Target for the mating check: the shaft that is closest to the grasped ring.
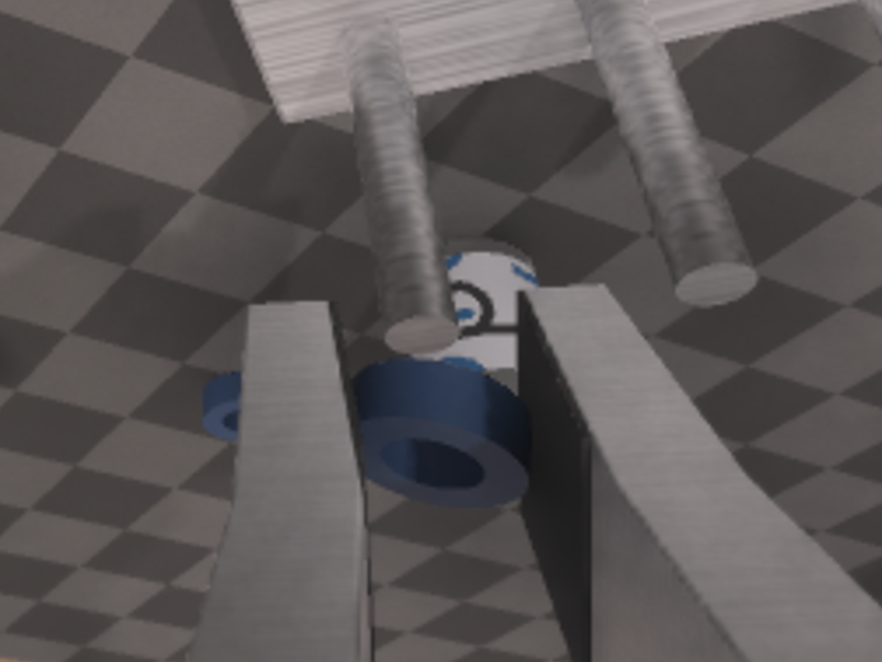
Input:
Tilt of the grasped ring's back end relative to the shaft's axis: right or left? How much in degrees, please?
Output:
left, 16 deg
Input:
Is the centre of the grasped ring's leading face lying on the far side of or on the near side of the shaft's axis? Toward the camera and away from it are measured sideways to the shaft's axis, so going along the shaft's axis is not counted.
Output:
near side
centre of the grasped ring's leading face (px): (439, 404)
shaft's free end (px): (422, 336)
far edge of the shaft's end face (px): (425, 354)
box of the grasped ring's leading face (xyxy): [350, 356, 533, 448]
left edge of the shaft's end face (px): (385, 340)
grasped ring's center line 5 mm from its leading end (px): (433, 457)
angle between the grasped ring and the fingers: 33 deg
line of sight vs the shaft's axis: 61 deg
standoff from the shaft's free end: 8.4 mm
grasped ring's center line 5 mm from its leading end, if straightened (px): (449, 458)
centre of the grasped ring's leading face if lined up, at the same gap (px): (437, 419)
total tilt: 16 deg
